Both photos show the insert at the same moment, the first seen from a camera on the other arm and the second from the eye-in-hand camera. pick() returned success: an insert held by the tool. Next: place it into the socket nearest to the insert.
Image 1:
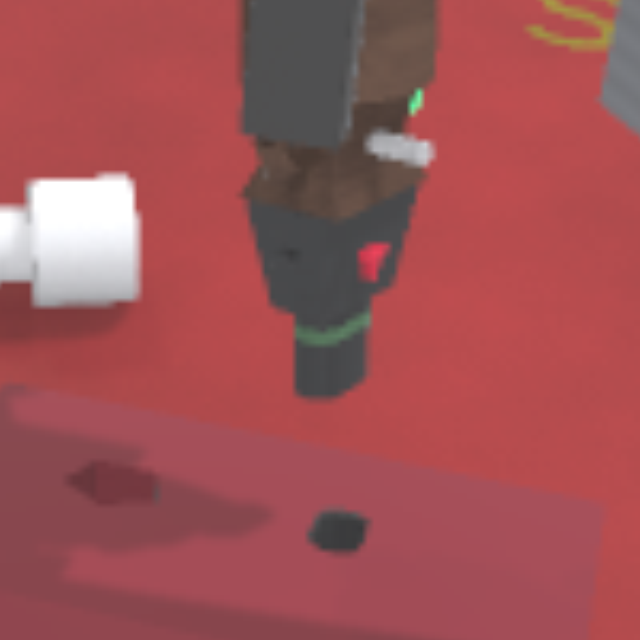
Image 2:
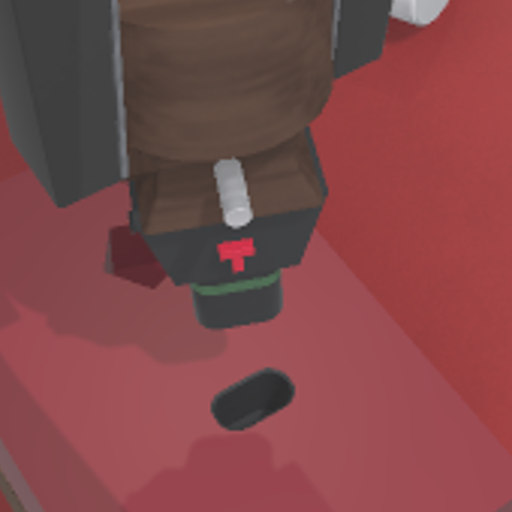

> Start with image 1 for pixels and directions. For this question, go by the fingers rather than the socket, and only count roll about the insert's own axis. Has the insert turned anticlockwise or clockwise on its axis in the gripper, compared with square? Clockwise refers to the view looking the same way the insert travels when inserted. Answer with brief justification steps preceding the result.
Across its tip, its midline runs from (312, 378) to (349, 390)
Square in the fingers, that would run from (309, 382) to (353, 386)
So it's rolled about 24° clockwise
So: clockwise
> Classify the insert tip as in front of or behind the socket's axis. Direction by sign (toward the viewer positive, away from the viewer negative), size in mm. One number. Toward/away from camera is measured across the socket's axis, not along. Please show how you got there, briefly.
Image 1: tip at (331, 384), socket at (338, 530)
Image 2: tip at (238, 308), socket at (253, 399)
Let g be the gap along the axis, d the offset away from image 1's camera, and s the offset to the right in image 1
s ≈ -3.3 mm
In image 1 it looks 16.2 mm out along the axis: 0.9 g + 0.45 d = 16.2
In image 2 it looks -2.7 mm across the axis (right is positive): 0.7 d + 0.72 s = -2.7
Solving: g = 18.2 mm, d = -0.5 mm
So: +0.5
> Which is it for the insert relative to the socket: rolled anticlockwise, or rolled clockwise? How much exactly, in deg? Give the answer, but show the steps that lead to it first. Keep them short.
Across its tip, its midline runs from (312, 378) to (349, 390)
Matched to the socket, that would run from (309, 382) to (353, 386)
So it's rolled about 24° clockwise
So: 24° clockwise
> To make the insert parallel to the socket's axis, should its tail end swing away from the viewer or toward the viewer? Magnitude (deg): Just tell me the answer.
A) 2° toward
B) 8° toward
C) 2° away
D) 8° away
C
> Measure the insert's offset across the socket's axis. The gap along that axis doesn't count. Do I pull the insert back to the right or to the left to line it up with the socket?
right
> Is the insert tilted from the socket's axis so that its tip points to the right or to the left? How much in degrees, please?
6° right
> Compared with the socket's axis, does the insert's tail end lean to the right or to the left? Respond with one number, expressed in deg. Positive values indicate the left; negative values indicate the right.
+6
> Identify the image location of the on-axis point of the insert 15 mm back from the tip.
(333, 261)
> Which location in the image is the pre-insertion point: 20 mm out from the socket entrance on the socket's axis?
(362, 373)
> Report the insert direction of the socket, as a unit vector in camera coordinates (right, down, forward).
[-0.11, 0.93, 0.35]
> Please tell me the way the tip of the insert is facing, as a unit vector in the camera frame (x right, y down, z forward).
[0.01, 0.93, 0.38]
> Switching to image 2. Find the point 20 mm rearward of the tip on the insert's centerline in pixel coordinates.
(226, 195)
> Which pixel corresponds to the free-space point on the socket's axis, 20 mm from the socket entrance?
(261, 316)
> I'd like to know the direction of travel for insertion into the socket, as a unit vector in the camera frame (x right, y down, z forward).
[-0.02, 0.70, 0.71]
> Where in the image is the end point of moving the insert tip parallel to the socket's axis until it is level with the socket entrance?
(233, 384)
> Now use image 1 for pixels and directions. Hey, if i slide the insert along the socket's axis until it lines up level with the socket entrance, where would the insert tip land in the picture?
(310, 528)
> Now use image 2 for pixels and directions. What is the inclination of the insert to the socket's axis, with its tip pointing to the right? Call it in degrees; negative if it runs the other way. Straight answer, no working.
+6
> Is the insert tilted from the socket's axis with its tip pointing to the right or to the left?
right
